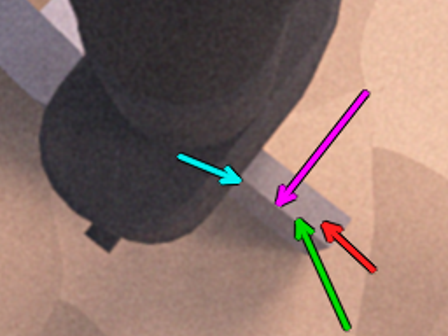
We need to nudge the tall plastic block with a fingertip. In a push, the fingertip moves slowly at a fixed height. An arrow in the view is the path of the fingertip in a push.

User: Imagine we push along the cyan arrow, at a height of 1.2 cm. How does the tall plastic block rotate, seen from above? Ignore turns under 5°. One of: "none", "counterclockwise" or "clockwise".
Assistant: none
